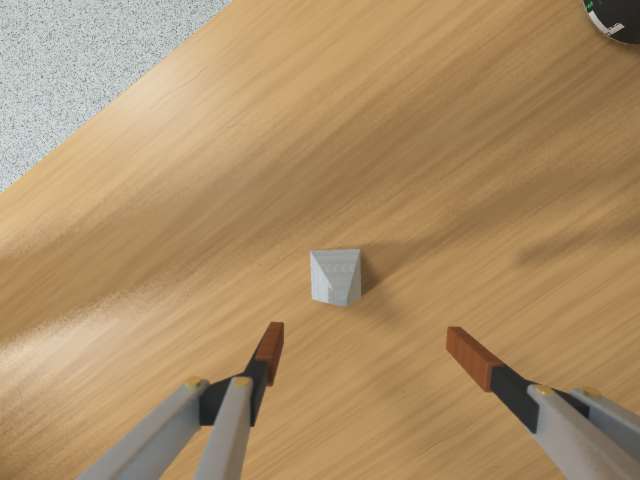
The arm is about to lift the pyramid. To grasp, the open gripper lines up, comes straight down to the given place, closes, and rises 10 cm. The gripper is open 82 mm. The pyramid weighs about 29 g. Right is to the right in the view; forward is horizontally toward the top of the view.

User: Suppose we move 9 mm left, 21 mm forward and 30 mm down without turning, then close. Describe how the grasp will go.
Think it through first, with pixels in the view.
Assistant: Open fingertips: (274, 278) and (411, 281)
Their height above the table: 40 mm
Way in: clear.
The fingers overlap it by 24 mm from their tips.
Width at the pads: 15 mm
Once gripped, the pads press on it about 15° from head-on.
Weight: about 29 g
Center of mass: (337, 280), 5 mm horizontally from the middle of where it's gripped
The pads can hold that.
Answer: It's held firmly, and lifts cleanly.

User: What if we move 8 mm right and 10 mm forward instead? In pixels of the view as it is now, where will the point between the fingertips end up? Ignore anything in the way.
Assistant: (382, 316)

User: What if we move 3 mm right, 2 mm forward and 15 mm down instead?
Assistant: (366, 320)

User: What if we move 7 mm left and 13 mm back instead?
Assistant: (351, 360)
